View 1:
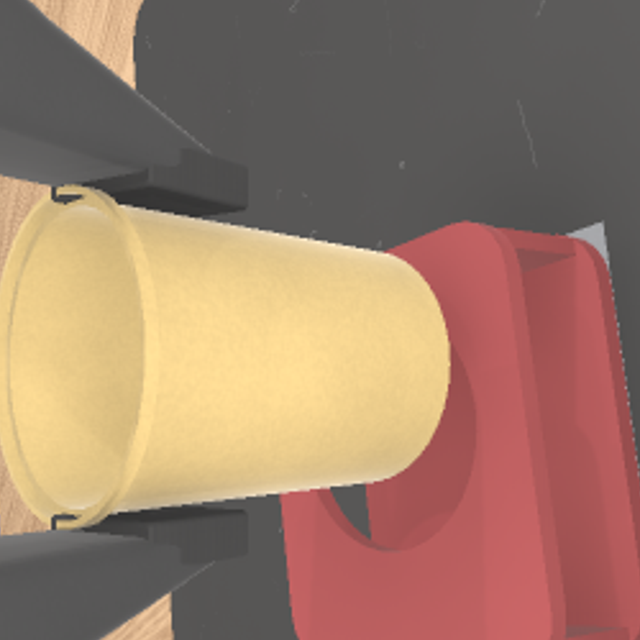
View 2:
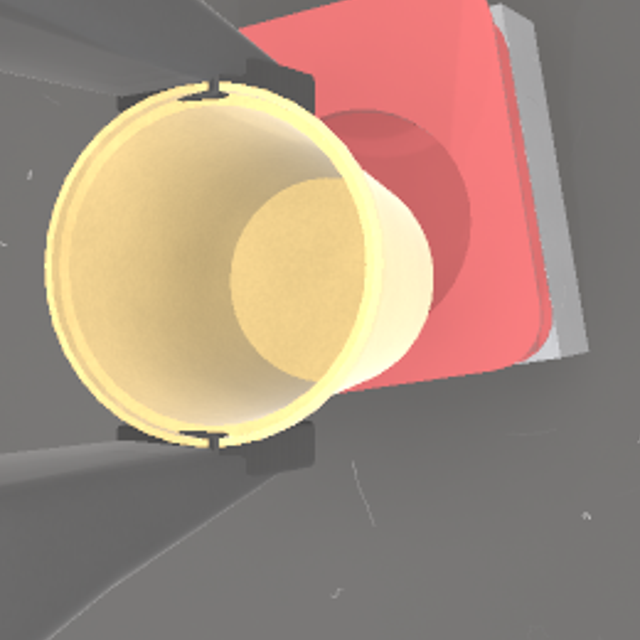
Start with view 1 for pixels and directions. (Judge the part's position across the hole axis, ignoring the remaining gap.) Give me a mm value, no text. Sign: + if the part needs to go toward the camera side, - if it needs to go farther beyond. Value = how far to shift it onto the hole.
-3.0
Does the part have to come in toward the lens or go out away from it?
out
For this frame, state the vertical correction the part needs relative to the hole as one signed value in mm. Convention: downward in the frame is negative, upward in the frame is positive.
-10.3 mm
